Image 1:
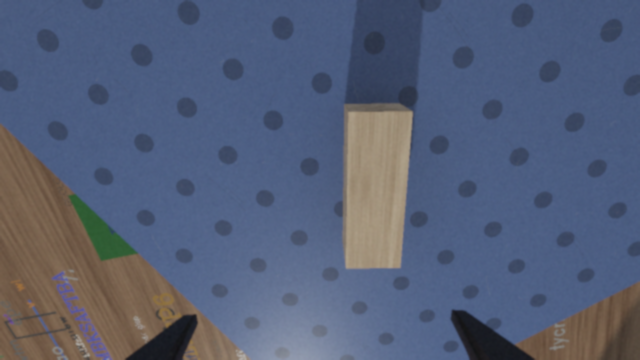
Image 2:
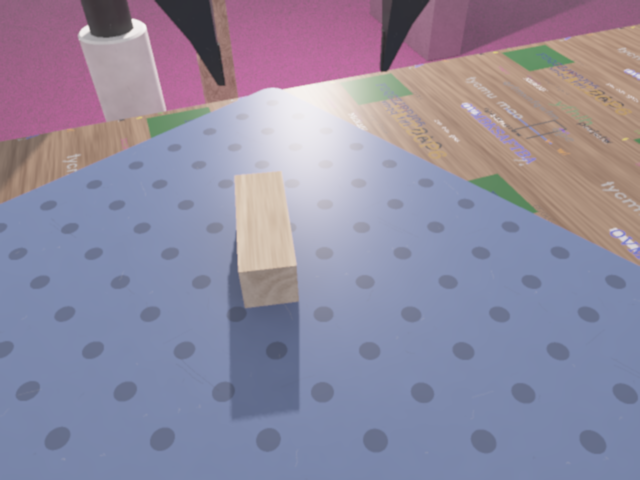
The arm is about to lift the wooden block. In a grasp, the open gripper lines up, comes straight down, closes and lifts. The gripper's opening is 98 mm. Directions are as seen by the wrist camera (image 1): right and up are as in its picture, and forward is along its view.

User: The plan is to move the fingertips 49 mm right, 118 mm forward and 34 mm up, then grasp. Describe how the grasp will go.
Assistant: It's held firmly, and lifts cleanly.
